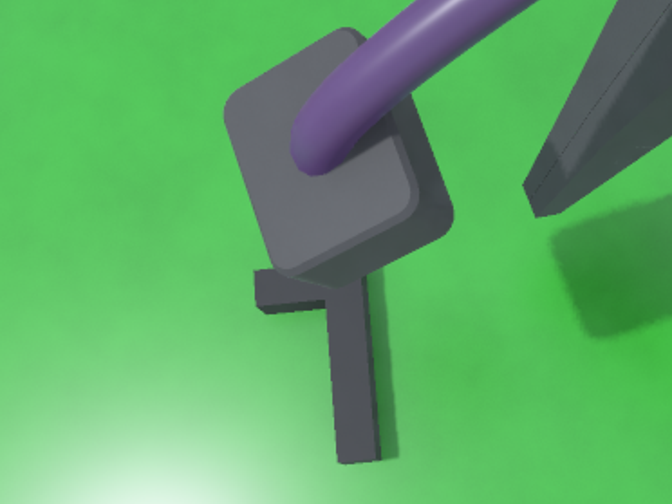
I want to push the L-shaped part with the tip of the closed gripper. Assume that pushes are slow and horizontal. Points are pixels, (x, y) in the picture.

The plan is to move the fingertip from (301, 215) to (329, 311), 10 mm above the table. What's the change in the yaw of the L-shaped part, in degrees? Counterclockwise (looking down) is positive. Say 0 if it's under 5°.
0
